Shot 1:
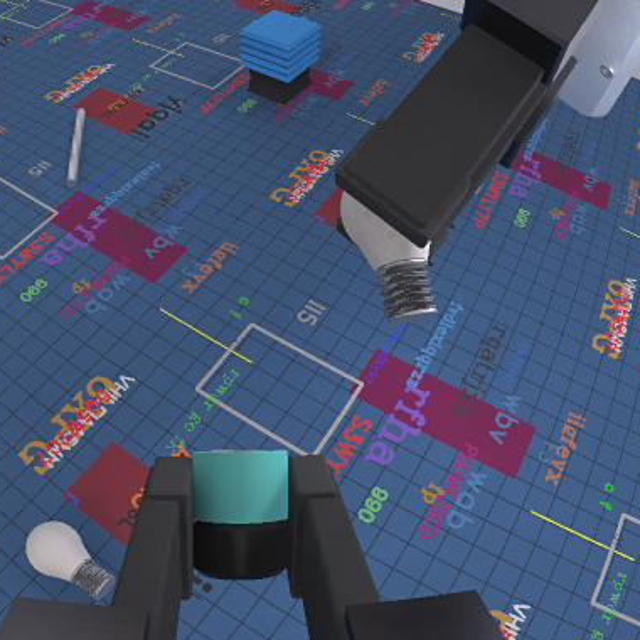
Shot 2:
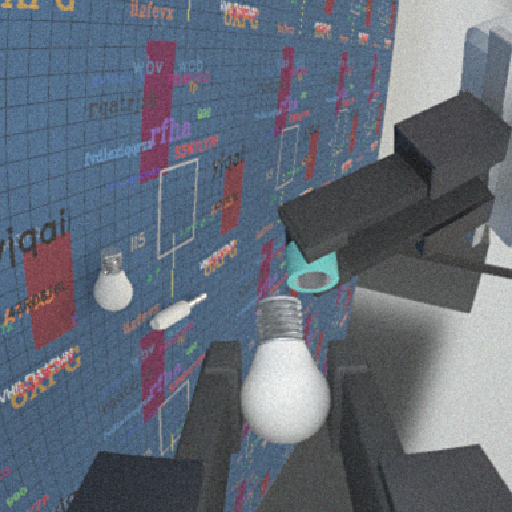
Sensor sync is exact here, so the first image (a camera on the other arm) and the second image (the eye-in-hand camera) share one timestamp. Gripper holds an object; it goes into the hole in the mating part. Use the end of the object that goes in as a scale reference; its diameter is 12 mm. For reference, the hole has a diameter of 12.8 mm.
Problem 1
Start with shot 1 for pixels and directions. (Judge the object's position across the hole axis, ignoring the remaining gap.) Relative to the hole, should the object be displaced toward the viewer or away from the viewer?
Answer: Toward the viewer

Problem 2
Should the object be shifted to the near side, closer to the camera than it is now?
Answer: Yes

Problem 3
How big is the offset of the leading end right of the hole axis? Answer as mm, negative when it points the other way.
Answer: 35.8

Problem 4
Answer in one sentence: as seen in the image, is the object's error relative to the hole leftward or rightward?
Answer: Its error is rightward.

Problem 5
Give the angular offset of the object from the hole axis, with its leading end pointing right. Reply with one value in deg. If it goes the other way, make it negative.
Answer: 6.8

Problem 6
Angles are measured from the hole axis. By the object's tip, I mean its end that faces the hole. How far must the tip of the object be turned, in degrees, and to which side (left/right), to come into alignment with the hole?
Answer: 6.8 degrees, left

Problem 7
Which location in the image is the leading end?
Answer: (411, 318)

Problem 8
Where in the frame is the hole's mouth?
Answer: (240, 451)

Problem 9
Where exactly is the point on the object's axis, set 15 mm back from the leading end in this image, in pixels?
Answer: (398, 253)

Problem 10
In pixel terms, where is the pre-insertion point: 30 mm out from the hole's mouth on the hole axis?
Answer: (239, 300)

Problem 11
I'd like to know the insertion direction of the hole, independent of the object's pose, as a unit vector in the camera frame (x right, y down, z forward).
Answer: [0.00, 0.93, -0.36]

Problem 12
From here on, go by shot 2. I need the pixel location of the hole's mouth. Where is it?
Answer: (313, 280)

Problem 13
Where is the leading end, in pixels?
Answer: (278, 303)

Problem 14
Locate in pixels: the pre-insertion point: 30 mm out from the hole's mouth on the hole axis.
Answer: (319, 360)

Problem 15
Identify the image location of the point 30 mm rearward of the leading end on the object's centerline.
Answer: (286, 417)

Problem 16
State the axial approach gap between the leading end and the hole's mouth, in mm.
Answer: 26.7 mm

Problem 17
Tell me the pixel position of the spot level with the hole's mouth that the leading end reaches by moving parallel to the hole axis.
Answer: (275, 221)

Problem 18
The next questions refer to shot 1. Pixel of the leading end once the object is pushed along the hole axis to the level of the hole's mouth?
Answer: (418, 442)

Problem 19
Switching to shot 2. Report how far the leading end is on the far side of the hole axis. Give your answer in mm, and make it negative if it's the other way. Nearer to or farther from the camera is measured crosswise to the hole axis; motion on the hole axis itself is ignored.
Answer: -36.5

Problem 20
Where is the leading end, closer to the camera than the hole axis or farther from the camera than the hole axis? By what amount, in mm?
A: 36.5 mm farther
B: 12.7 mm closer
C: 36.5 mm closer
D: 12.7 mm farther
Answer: C
